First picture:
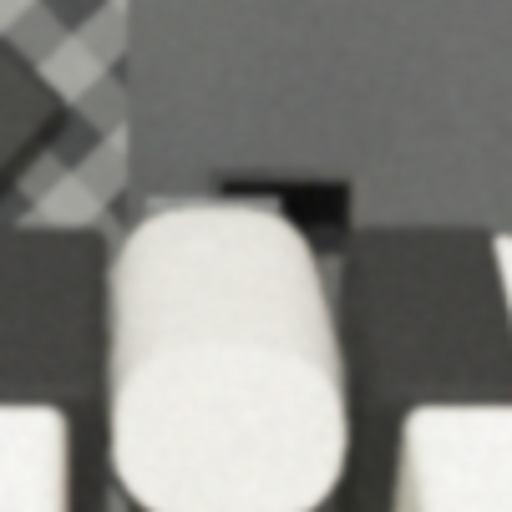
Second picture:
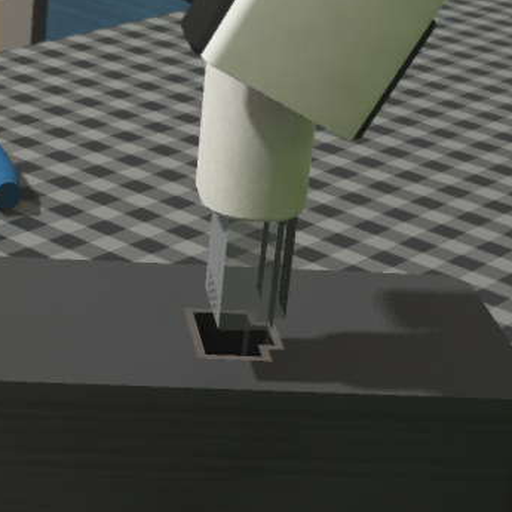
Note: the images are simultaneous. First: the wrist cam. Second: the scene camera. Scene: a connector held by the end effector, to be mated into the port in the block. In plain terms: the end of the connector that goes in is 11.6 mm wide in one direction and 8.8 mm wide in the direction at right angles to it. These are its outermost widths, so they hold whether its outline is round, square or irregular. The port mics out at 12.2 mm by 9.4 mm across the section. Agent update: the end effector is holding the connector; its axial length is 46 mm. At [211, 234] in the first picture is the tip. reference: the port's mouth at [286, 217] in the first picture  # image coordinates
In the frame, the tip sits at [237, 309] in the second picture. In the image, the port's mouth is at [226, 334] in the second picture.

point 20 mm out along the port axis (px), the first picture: [305, 288]
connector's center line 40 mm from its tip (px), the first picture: [225, 399]
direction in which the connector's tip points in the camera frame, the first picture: [0.02, -0.08, 1.00]
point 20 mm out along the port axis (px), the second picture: [245, 190]
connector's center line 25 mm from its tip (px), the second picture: [257, 118]
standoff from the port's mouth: 7 mm
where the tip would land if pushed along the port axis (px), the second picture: [231, 359]
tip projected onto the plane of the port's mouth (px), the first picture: [208, 212]
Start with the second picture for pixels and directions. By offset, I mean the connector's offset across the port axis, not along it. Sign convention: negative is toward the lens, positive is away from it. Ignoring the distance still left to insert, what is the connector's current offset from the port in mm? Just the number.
-7
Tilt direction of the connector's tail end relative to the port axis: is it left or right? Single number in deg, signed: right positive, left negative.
-1
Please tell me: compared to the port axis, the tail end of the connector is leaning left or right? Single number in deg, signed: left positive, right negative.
+1
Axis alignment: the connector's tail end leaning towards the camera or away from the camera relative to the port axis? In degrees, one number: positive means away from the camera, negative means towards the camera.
-1
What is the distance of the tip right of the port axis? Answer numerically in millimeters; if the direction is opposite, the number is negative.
+1
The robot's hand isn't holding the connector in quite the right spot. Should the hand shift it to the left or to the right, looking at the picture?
It should shift it to the left.
